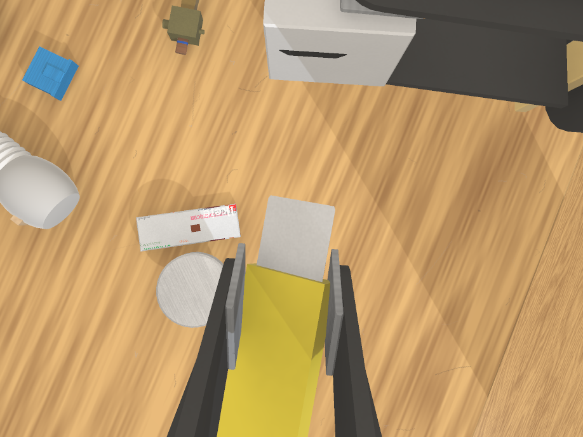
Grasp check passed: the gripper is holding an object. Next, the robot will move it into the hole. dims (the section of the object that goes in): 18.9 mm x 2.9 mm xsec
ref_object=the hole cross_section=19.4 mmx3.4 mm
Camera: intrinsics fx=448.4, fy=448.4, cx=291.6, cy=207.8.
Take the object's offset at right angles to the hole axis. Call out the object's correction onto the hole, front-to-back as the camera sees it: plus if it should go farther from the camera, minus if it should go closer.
+10.8 mm

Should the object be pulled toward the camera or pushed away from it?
pushed

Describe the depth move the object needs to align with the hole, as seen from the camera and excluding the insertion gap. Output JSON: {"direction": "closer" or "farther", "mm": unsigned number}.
{"direction": "farther", "mm": 10.8}

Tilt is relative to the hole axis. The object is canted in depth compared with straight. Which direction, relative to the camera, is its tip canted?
Toward the camera

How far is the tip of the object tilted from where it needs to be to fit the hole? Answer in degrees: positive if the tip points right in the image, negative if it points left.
+7°

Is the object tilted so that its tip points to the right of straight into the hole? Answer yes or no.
yes

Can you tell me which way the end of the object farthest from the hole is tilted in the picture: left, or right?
Left
